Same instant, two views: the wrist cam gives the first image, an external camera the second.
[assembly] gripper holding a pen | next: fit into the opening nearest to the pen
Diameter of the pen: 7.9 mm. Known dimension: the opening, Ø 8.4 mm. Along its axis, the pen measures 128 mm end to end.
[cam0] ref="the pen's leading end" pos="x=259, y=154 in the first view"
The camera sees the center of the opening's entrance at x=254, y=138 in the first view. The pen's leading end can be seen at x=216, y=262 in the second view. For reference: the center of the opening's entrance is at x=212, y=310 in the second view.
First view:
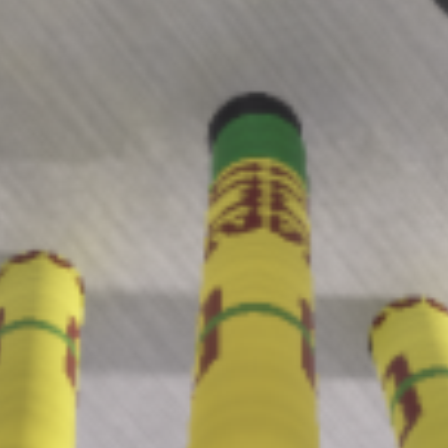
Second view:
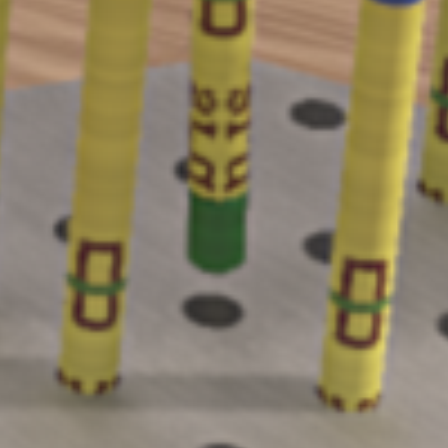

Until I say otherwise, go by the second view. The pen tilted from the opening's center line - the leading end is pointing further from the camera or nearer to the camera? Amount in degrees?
further, 1°
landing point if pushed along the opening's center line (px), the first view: x=254, y=129
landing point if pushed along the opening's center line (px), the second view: x=211, y=307
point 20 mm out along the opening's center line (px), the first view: x=268, y=215

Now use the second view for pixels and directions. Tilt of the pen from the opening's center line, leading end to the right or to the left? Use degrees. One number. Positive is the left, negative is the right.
-3

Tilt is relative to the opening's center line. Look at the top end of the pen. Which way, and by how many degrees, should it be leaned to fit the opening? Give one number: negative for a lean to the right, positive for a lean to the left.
-3°

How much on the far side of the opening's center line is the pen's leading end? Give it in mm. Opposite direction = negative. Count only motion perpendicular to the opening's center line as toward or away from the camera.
0.8
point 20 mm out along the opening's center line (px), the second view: x=225, y=184
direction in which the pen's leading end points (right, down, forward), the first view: [0.02, -0.19, 0.98]
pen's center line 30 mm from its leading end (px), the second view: x=220, y=70
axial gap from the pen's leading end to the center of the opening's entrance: 7.1 mm
